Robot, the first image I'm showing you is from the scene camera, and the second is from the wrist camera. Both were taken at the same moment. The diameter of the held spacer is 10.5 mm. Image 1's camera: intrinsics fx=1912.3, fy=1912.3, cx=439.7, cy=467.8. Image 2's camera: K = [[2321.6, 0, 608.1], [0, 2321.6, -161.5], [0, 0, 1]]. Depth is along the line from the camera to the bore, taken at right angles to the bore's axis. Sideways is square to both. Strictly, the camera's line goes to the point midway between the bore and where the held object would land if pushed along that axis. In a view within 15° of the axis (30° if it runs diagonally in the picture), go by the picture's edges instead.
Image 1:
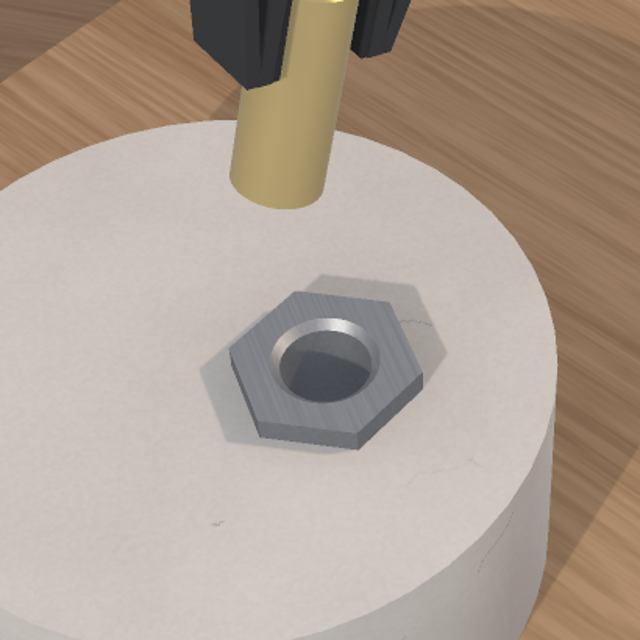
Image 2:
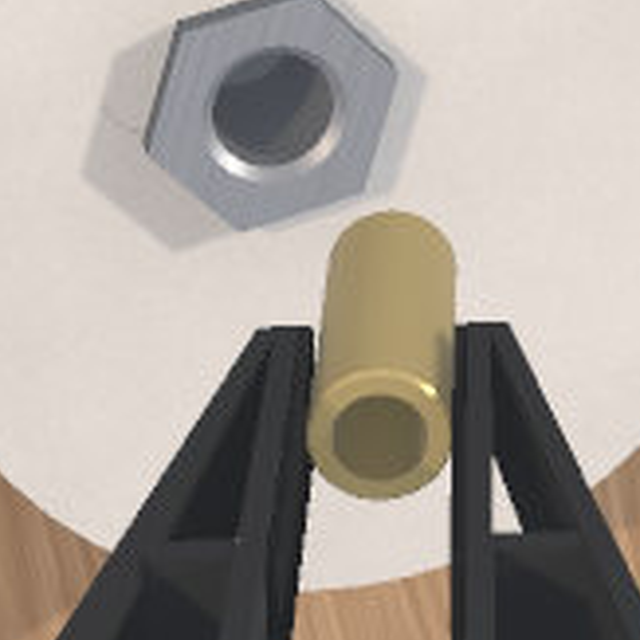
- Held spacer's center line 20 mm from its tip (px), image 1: (302, 24)
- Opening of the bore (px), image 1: (325, 360)
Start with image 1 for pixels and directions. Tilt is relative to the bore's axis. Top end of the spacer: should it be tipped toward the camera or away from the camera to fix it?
toward
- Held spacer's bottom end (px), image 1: (277, 180)
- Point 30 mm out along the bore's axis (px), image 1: (308, 189)
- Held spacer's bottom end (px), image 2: (392, 269)
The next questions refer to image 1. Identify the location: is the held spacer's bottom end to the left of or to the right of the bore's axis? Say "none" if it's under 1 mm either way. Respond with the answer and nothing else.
Left
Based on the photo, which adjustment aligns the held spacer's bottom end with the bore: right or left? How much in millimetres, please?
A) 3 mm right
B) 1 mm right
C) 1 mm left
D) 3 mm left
A
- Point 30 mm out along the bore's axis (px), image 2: (341, 250)
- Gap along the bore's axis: 33 mm
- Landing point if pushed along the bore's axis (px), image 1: (299, 370)
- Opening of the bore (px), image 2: (275, 114)
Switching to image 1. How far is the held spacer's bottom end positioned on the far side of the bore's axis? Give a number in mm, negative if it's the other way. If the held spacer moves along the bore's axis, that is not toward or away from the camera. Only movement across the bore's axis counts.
-1
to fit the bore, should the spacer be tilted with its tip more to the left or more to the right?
right
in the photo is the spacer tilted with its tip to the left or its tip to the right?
left
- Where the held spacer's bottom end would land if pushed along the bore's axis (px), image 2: (312, 116)
